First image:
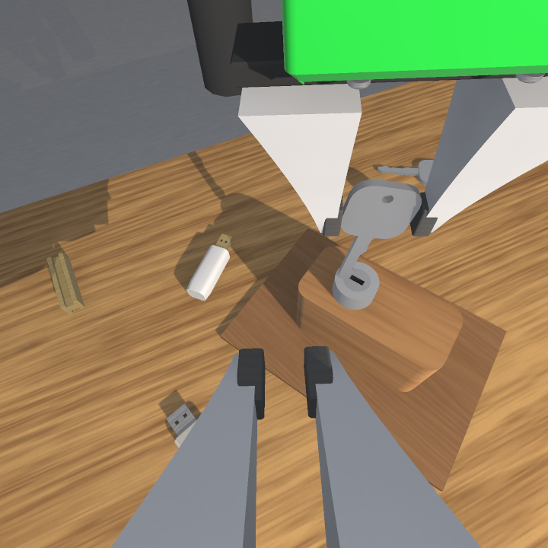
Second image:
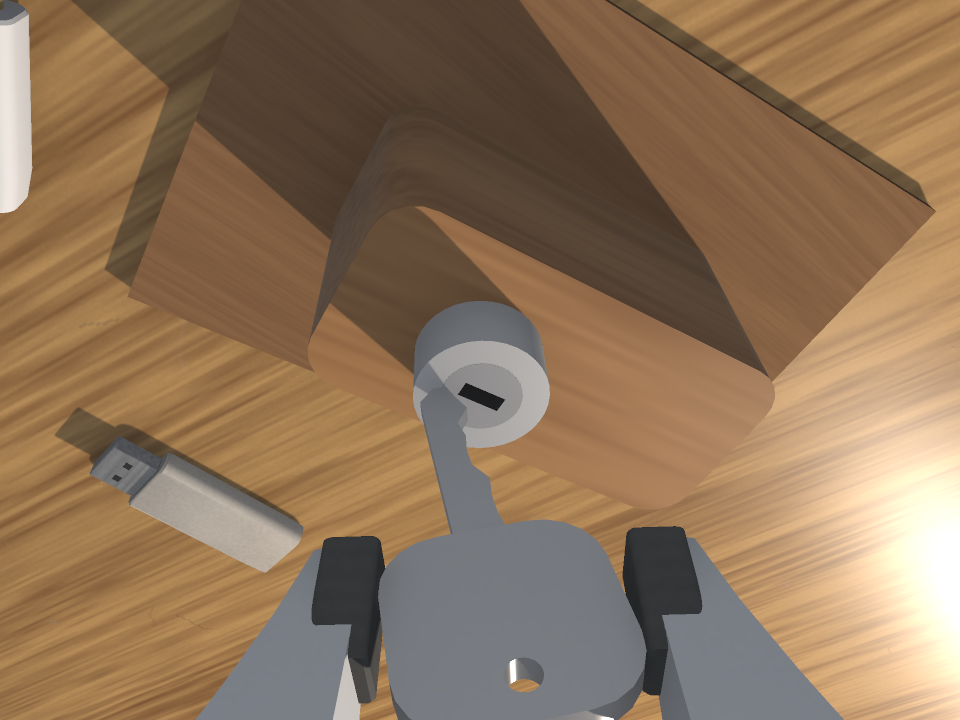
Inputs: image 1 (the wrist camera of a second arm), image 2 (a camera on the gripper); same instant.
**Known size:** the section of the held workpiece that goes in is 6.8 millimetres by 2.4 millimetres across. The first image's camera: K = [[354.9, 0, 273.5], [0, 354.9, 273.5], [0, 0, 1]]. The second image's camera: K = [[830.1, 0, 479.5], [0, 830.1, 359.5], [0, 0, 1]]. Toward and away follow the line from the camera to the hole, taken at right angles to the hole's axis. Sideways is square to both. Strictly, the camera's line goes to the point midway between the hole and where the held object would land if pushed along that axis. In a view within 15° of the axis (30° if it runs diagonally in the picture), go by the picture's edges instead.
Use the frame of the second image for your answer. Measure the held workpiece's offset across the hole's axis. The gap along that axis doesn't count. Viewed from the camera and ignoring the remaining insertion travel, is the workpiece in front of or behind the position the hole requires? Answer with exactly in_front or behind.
in_front
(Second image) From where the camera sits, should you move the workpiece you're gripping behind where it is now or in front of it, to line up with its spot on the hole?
Behind
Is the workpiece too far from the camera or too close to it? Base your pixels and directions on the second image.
Too close to the camera, by 1.1 mm.
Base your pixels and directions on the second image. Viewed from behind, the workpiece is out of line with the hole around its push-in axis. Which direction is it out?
Counterclockwise
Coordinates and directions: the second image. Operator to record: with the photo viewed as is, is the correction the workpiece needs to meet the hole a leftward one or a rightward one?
Rightward
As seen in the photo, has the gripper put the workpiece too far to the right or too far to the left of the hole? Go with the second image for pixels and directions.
It has put it too far to the left.
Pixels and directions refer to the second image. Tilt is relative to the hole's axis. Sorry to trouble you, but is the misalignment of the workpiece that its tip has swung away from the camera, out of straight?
Yes
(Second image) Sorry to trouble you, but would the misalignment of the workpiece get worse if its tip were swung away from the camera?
Yes
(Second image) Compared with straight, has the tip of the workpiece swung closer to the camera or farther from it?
farther
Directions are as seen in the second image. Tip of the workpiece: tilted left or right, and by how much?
Left by 9°
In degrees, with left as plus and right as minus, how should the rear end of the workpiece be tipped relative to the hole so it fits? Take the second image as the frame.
+9°
